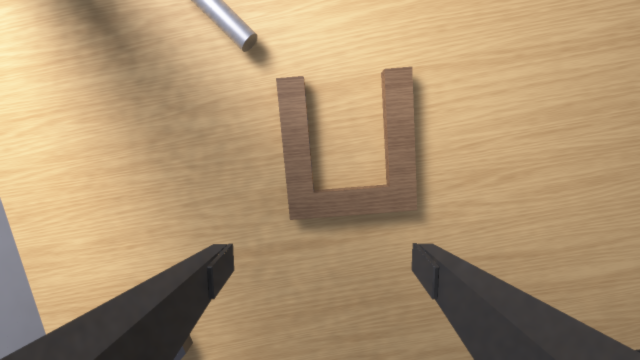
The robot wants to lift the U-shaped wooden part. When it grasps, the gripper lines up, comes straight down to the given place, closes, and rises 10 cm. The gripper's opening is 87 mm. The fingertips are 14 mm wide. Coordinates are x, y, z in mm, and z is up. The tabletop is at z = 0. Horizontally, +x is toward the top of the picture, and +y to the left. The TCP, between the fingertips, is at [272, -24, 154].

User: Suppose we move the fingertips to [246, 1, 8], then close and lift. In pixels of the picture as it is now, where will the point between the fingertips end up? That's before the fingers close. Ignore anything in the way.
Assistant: [298, 222]

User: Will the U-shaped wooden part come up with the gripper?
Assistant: No.
